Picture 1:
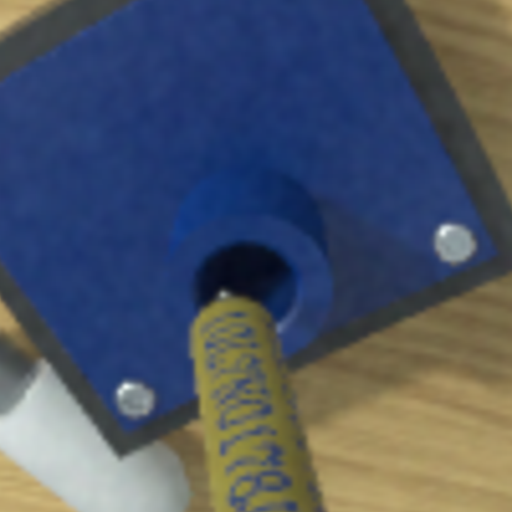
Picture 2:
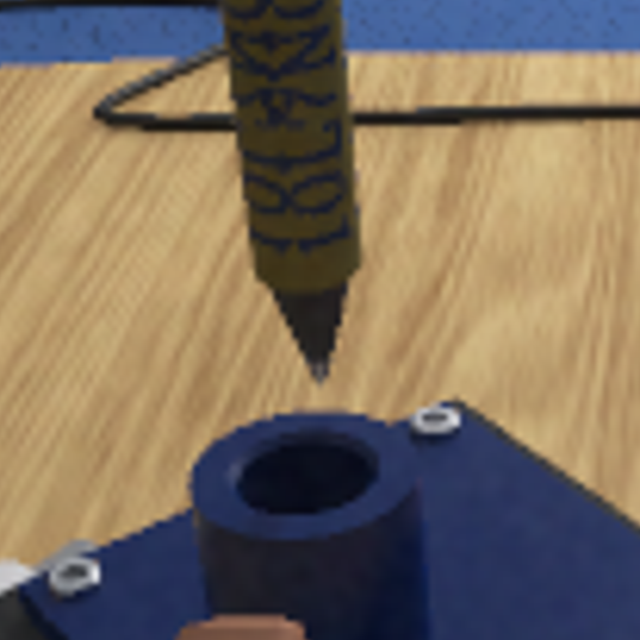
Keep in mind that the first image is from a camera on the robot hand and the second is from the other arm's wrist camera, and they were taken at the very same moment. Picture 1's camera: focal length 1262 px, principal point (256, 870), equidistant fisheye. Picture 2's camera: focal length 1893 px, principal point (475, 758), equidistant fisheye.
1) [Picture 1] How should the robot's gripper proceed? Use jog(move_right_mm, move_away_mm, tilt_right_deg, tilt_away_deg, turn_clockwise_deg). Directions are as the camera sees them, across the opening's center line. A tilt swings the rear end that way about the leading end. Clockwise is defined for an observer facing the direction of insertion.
jog(3.1, 2.6, -6, 0, 0)
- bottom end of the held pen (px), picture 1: (225, 295)
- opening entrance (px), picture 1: (247, 291)
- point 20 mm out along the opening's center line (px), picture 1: (246, 346)
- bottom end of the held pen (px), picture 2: (320, 382)
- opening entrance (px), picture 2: (303, 471)
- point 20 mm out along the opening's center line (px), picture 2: (284, 298)
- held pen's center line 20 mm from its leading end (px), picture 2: (302, 212)
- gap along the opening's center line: 8.5 mm
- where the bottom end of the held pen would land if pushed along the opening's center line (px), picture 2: (328, 453)
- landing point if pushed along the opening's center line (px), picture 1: (226, 273)

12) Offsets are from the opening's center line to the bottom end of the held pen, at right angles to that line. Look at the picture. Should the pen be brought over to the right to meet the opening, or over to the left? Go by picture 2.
left

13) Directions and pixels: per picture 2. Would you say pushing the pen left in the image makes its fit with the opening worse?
No

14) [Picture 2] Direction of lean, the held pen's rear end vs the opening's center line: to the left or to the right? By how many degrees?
0 degrees
